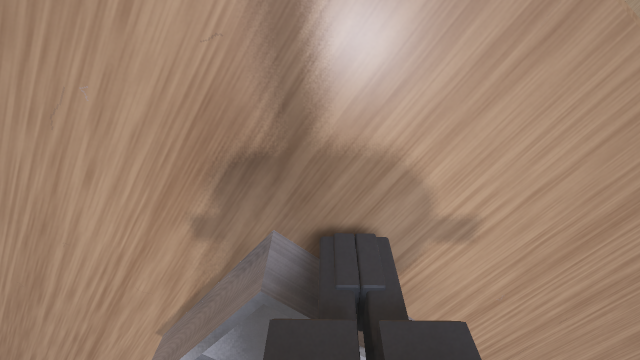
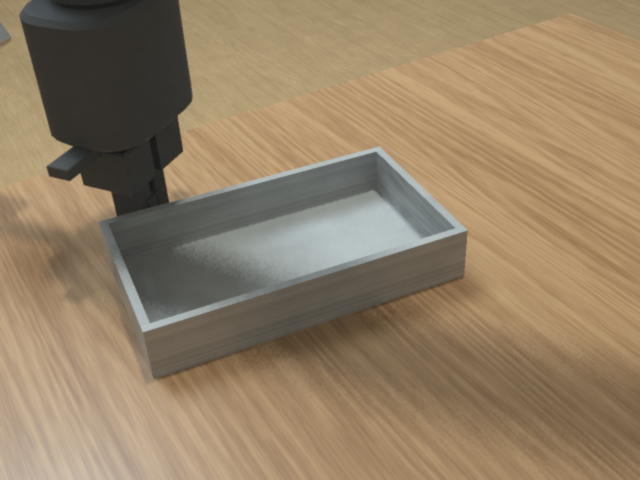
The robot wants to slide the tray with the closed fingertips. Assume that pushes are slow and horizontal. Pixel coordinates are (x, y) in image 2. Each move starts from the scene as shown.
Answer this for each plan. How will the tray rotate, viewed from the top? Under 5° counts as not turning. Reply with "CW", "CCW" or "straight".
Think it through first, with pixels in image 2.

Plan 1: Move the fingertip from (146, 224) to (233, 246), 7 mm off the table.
Center of mass: (281, 256)
The line of the push goes through the center of mass.
The fingertip meets that side 41° from head-on, so it slides along it, and the force ends up right of the center of mass.
That turns it counterclockwise.
Answer: CCW

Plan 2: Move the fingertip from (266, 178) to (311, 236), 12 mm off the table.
Center of mass: (281, 256)
Looking along the push, its line passes 18 mm left of the center of mass.
Pushing on the left turns it clockwise.
Answer: CW

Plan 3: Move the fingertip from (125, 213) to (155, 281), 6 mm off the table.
Center of mass: (281, 256)
Looking along the push, its line passes 61 mm right of the center of mass.
Pushing on the right turns it counterclockwise.
Answer: CCW

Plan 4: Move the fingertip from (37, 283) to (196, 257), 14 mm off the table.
Center of mass: (281, 256)
Looking along the push, its line passes 3 mm left of the center of mass.
That leaves almost no lever to turn it.
Answer: straight

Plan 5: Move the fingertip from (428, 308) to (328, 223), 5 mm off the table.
Center of mass: (281, 256)
Looking along the push, its line passes 37 mm right of the center of mass.
Pushing on the right turns it counterclockwise.
Answer: CCW

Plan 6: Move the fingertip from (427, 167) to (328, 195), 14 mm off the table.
Center of mass: (281, 256)
Looking along the push, its line passes 32 mm right of the center of mass.
Pushing on the right turns it counterclockwise.
Answer: CCW

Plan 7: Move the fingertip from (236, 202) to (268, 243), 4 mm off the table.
Center of mass: (281, 256)
Looking along the push, its line passes 1 mm left of the center of mass.
That leaves almost no lever to turn it.
Answer: straight

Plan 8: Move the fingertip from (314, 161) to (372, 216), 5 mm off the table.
Center of mass: (281, 256)
Looking along the push, its line passes 59 mm left of the center of mass.
Pushing on the left turns it clockwise.
Answer: CW
